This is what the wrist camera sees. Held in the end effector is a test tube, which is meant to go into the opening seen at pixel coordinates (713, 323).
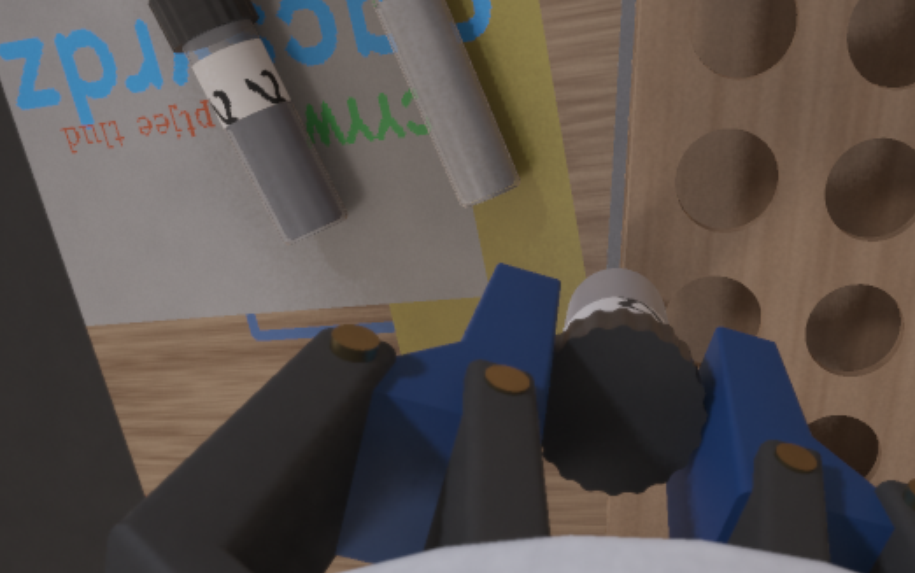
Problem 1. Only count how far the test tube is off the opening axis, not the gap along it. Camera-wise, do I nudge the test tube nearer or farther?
farther

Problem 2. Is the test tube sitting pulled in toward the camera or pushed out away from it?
Pulled in toward the camera, 7 mm.

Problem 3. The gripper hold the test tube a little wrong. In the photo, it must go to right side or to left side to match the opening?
Right side

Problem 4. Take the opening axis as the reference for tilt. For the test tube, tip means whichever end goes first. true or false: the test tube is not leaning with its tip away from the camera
false
